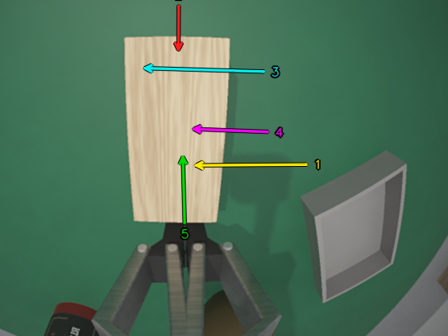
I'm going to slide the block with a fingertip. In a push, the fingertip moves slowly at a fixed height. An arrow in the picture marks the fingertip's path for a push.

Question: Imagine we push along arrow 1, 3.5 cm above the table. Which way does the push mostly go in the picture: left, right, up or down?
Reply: left

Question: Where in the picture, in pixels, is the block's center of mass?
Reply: [176, 127]

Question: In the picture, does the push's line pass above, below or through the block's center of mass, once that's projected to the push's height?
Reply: Below it

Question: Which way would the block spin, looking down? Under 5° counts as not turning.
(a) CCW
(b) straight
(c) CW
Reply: c
